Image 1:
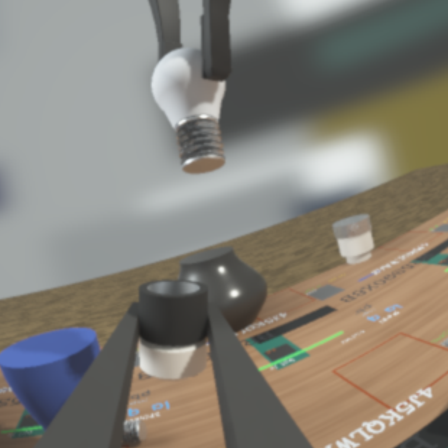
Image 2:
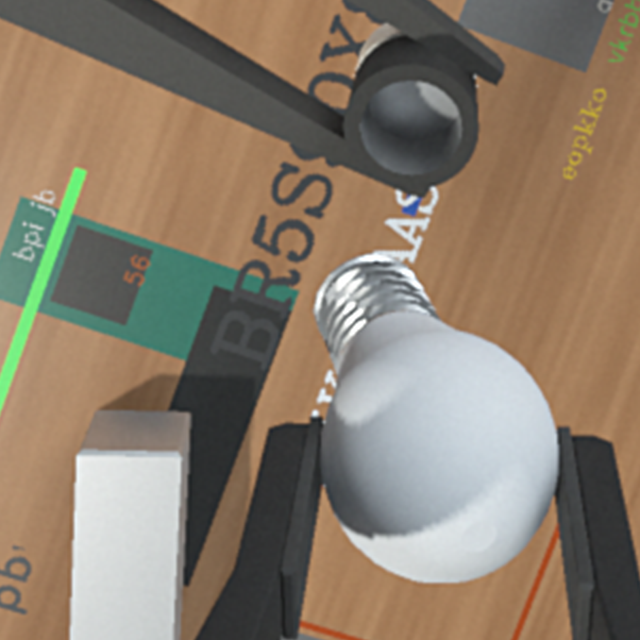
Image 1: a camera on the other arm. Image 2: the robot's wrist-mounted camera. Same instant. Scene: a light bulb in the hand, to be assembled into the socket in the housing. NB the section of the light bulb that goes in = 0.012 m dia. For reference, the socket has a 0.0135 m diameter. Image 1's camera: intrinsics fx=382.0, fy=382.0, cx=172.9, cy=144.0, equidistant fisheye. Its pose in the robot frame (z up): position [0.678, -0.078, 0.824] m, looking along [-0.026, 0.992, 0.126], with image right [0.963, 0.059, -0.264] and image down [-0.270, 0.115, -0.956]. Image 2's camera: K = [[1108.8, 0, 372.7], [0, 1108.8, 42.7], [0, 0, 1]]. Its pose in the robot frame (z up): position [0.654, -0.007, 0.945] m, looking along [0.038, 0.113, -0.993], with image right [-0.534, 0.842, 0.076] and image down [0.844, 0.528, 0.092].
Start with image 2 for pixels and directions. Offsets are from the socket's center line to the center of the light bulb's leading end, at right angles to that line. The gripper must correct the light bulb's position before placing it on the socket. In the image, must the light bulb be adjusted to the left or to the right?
To the right
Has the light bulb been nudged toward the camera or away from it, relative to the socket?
Away from it
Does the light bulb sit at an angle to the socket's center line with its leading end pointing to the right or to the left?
left
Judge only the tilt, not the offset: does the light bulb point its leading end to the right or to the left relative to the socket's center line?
left
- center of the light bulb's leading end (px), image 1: (204, 166)
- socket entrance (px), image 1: (173, 287)
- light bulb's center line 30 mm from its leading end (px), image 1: (185, 70)
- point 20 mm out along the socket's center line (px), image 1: (173, 211)
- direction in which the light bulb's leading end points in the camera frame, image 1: [0.14, 0.91, -0.40]
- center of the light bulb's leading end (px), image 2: (366, 300)
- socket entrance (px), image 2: (411, 128)
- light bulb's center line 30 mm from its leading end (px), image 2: (456, 489)
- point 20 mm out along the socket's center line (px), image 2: (404, 195)
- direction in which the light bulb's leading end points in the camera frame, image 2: [-0.26, -0.32, 0.91]
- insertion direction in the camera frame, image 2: [0.07, -0.31, 0.95]
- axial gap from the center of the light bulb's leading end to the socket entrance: 31.5 mm
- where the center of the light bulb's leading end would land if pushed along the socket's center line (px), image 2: (383, 176)
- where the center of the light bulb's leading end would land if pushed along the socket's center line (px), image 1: (203, 287)
